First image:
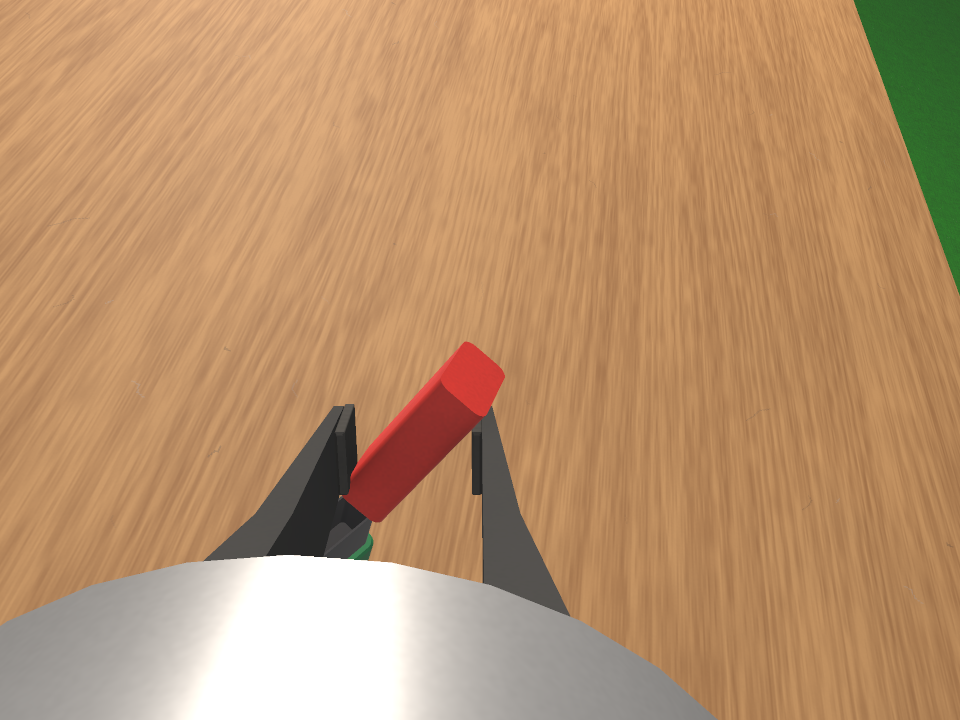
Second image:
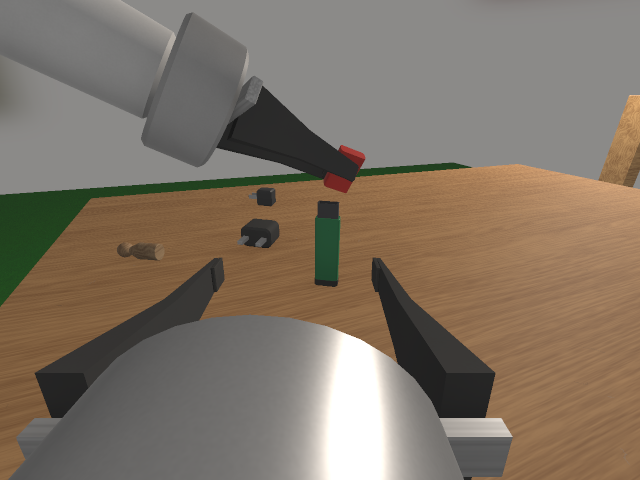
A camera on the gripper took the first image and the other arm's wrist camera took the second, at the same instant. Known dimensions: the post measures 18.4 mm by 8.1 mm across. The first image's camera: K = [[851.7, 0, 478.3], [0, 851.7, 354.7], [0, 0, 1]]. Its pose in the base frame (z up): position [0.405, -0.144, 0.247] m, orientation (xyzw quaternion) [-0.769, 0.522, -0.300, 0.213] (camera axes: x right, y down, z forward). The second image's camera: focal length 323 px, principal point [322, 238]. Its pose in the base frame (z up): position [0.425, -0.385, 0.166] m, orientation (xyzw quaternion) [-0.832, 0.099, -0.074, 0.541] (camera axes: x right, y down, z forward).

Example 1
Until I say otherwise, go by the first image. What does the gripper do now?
Swing the held part's rear end 23° left and 16° closer to the camera, pivoting on its bottom. Turn it 17° clockwise, as seen from its rear end. Shift the held part 0.6 cm left and 0.3 cm closer to the camera. Then guide it straight on.

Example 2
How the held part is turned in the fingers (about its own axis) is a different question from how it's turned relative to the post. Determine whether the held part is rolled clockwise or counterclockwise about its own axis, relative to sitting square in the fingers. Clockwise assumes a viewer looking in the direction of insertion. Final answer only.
clockwise
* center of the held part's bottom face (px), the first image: [375, 482]
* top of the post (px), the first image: [334, 524]
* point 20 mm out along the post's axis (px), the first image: [345, 474]
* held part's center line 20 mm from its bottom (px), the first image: [431, 422]
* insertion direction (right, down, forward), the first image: [-0.24, 0.64, 0.73]
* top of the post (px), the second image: [328, 202]
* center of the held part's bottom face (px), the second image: [335, 186]
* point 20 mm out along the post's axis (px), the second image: [328, 179]
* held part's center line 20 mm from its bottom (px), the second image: [345, 166]
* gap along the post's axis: 1.5 cm
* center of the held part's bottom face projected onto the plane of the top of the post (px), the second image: [334, 204]
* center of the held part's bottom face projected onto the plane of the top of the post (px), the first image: [364, 519]

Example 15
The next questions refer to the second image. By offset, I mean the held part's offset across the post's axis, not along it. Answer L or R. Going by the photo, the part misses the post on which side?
R

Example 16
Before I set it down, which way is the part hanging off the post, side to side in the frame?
Right
